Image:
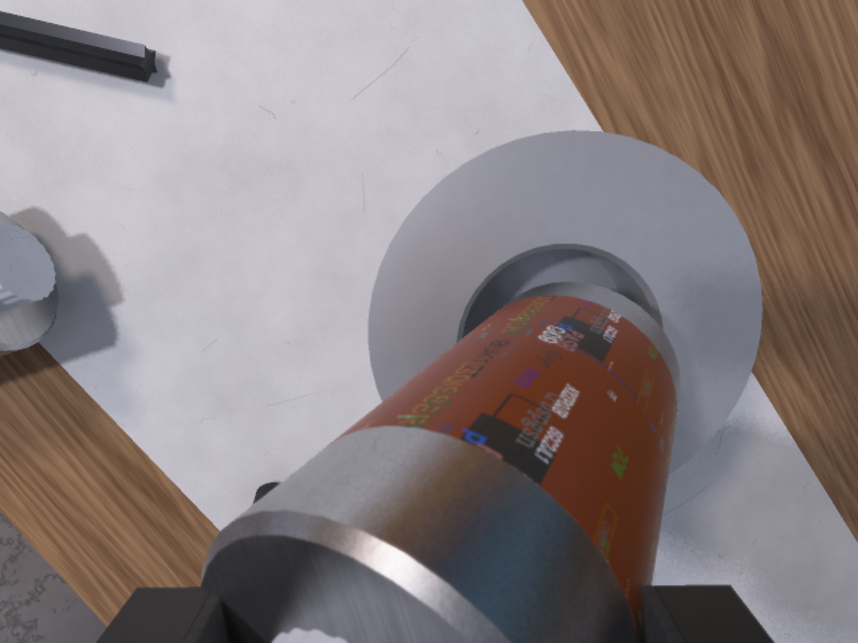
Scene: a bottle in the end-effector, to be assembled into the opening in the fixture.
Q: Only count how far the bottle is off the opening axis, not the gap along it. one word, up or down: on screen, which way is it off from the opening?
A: down
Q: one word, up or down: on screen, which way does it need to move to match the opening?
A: up
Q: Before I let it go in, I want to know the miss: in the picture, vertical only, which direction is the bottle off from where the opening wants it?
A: Down
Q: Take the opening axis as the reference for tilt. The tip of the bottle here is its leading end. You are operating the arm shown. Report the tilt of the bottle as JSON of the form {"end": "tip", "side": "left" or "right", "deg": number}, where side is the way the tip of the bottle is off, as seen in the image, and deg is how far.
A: {"end": "tip", "side": "right", "deg": 28}
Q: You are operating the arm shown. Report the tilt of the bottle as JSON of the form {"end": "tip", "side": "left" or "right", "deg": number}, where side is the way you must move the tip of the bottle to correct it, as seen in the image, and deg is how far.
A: {"end": "tip", "side": "left", "deg": 28}
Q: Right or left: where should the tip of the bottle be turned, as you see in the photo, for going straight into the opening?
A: left
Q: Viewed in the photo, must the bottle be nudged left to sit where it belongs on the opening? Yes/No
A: Yes
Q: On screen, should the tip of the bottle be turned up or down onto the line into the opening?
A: down
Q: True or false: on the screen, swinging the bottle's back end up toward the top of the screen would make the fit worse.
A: False
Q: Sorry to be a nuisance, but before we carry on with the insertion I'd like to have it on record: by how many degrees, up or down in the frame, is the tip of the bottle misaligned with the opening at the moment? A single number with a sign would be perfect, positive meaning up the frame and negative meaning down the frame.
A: +5°
